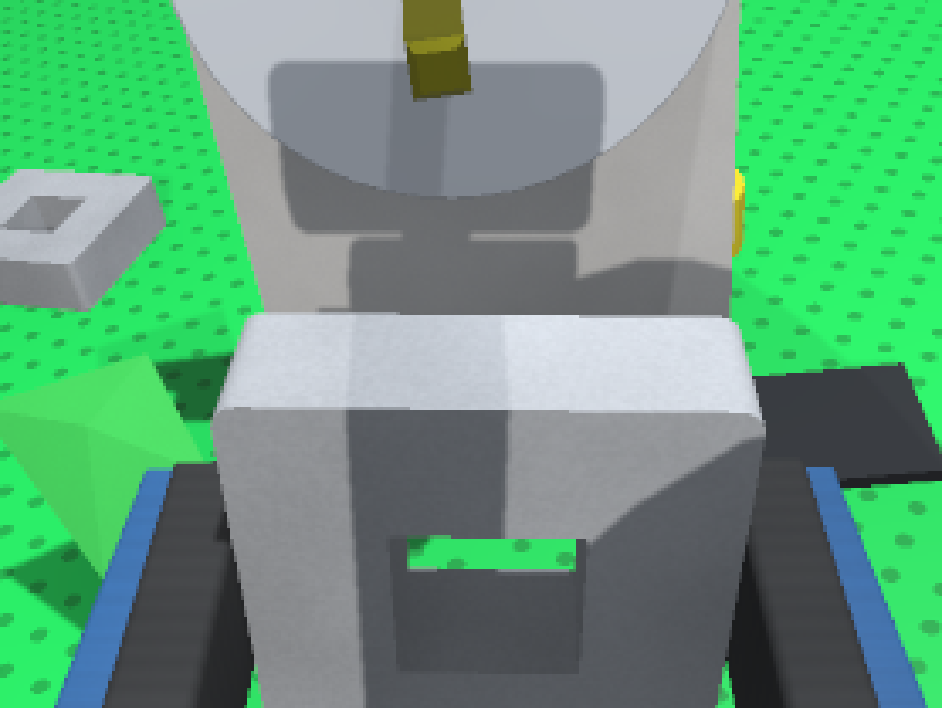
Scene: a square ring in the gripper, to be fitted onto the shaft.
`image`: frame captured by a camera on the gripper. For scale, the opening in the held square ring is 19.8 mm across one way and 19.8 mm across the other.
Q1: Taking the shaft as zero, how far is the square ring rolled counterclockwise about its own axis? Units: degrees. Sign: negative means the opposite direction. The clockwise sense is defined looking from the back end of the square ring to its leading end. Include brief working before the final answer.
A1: Across its leading end, its midline runs from (269, 503) to (714, 508)
Matched to the shaft, that would run from (273, 521) to (716, 489)
So it's rolled about 6° clockwise
=> -6

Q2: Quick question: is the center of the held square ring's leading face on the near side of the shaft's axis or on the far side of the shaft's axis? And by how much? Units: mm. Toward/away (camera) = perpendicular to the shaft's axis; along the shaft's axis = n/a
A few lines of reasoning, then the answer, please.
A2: Leading end at (491, 505), shaft at (439, 72)
Gap along the axis ≈ 89.1 mm
Pushed straight on, it lands at (454, 144)
Its miss has a component of 72.9 px to the far side
Scale that way ≈ 5.77 px/mm
Offset = 72.9 / 5.77 = 12.6 mm
=> 12.6 mm to the far side

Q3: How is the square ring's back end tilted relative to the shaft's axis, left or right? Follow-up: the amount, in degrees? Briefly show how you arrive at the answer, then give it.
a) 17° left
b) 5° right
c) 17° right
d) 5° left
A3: Leading end at (491, 505)
10 mm back along its center line: (489, 565)
If it were straight, that would be at (497, 568)
The difference has a component of 8.0 px left
At about 9.22 px/mm, that's 8.0 / 9.22 = 0.9 mm
Its back end leans asin(0.9 / 10) = 5° that way, so its leading end points right
=> d
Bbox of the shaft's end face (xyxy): [415, 49, 462, 94]
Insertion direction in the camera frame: [-0.07, -0.68, 0.73]
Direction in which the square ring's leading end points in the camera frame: [0.02, -0.64, 0.77]
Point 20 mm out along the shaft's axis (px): (444, 128)
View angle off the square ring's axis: 40°
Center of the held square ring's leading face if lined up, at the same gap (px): (470, 422)
